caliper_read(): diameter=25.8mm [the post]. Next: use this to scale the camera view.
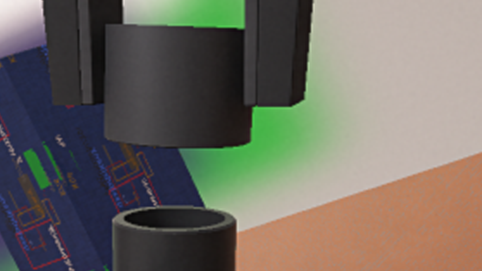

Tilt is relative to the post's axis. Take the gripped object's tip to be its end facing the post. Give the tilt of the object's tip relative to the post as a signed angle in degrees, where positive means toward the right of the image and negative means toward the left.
-1.8°
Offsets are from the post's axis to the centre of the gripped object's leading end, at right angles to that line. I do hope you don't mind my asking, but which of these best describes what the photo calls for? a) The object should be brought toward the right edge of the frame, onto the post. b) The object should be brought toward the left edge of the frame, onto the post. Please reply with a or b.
b
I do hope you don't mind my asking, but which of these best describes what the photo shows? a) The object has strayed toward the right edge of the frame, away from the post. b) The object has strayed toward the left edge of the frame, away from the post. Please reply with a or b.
a
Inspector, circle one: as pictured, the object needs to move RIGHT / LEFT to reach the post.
Left
